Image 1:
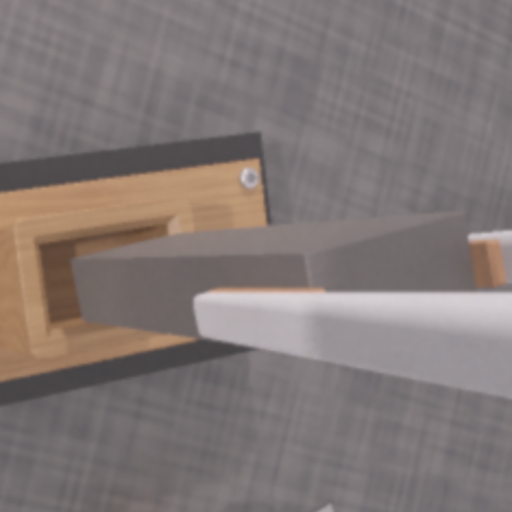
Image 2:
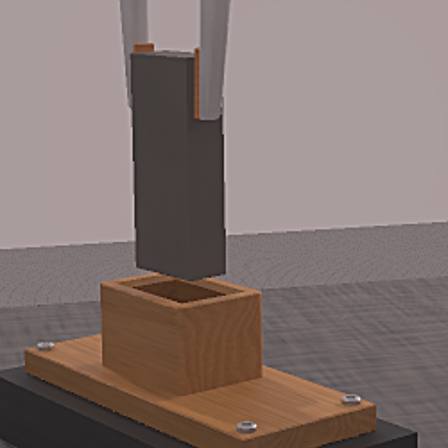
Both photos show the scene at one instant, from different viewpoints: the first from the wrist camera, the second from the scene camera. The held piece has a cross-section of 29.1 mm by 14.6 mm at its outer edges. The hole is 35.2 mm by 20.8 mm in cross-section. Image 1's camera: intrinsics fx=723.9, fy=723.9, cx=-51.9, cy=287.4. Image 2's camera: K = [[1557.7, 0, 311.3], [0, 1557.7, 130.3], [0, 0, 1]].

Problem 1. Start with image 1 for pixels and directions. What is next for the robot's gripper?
Roll the held piece 4° clockwise, as seen from its tail end. Then push it straight in.
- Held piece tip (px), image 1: x=131, y=276
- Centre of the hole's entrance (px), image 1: x=114, y=275
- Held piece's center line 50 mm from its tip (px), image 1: x=286, y=279
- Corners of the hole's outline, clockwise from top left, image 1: x=42, y=243, x=172, y=223, x=182, y=306, x=54, y=330
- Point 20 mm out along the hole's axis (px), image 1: x=161, y=276
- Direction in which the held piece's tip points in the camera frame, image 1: [-0.28, -0.03, 0.96]
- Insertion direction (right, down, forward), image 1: [-0.28, -0.03, 0.96]
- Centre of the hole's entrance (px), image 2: x=179, y=287
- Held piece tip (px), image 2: x=180, y=271
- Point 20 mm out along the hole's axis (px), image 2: x=178, y=227
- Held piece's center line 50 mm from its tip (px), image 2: x=177, y=119
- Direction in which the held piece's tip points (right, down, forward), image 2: [0.01, 0.99, 0.13]
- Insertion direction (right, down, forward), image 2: [0.01, 0.99, 0.13]
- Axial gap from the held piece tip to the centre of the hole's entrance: 6 mm
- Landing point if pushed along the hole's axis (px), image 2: x=180, y=287
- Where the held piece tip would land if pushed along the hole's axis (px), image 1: x=119, y=275
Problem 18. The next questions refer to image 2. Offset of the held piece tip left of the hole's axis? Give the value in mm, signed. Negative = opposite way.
0
